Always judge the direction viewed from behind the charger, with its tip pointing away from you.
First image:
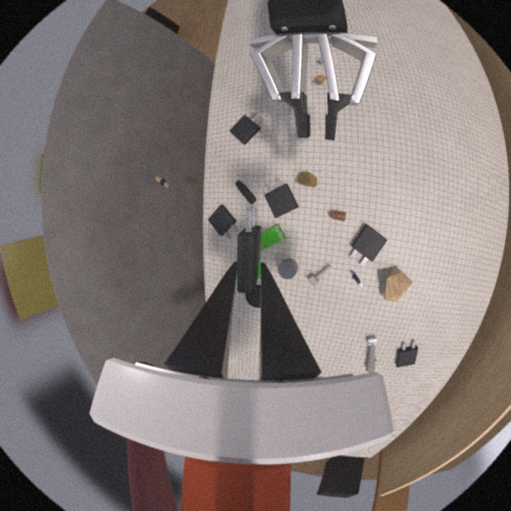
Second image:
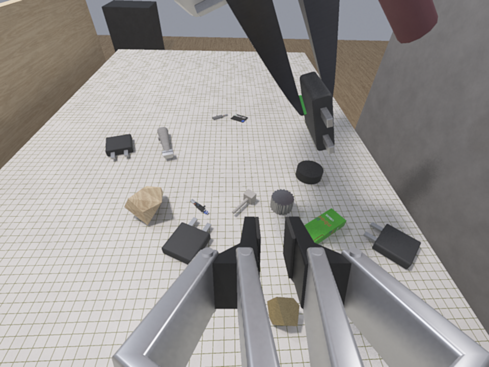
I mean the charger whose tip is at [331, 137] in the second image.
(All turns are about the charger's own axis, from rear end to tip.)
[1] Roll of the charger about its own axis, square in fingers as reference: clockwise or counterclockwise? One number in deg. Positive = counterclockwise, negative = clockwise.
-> 5.7
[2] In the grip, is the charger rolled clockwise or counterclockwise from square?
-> counterclockwise
